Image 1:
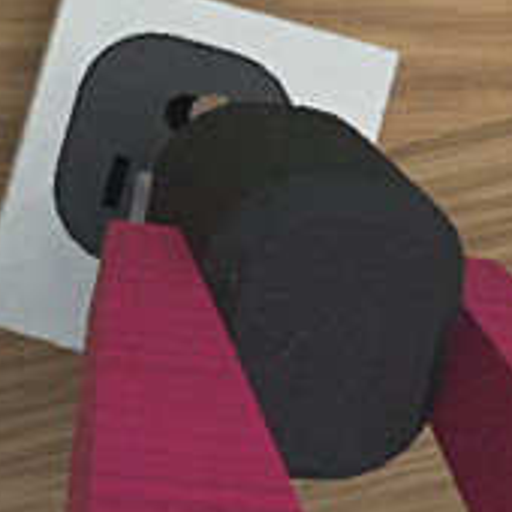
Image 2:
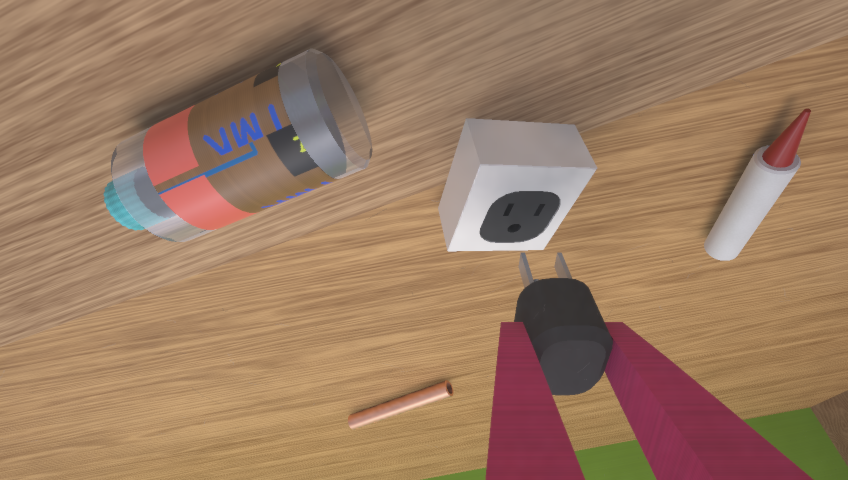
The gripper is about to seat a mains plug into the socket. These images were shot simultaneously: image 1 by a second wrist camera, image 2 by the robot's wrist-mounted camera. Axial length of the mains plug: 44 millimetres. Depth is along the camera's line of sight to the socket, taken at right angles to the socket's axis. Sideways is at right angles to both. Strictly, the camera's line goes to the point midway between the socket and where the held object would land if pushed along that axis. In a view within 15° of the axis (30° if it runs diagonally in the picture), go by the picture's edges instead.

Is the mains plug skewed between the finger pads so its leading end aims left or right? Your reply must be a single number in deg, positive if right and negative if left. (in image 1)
0

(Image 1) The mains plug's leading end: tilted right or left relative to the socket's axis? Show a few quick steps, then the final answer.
Leading end at (201, 161)
30 mm back along its center line: (281, 275)
If it were straight, that would be at (247, 166)
The difference has a component of 34.7 px right
At about 10.88 px/mm, that's 34.7 / 10.88 = 3.2 mm
Its tail end leans asin(3.2 / 30) = 6° that way, so its leading end points left
Final answer: left

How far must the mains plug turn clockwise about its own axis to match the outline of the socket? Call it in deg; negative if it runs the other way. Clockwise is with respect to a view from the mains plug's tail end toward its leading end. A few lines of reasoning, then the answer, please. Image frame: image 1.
Across its leading end, its midline runs from (139, 155) to (262, 167)
Matched to the socket, that would run from (142, 145) to (259, 176)
So it's rolled about 9° counterclockwise
Final answer: 9

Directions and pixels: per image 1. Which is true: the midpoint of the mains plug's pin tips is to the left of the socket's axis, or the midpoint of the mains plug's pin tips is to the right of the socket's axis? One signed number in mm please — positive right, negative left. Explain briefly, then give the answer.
Leading end at (201, 161), socket at (174, 158)
Gap along the axis ≈ 24.2 mm
Pushed straight in, it lands at (174, 158)
Its miss has a component of 0.1 px left
Scale that way ≈ 7.77 px/mm
Offset = 0.1 / 7.77 = 0.0 mm
Final answer: 0.0

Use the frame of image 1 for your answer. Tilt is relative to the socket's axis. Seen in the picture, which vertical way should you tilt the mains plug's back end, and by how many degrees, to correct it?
Up, 20°
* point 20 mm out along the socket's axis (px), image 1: (195, 160)
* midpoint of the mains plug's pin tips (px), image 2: (537, 270)
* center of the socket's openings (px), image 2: (519, 218)
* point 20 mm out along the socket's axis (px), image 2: (534, 261)
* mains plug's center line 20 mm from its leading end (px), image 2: (550, 309)
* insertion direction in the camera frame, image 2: [-0.15, -0.80, 0.58]
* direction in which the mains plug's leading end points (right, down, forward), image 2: [0.00, -0.58, 0.82]
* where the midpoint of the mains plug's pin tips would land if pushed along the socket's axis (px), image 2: (519, 218)
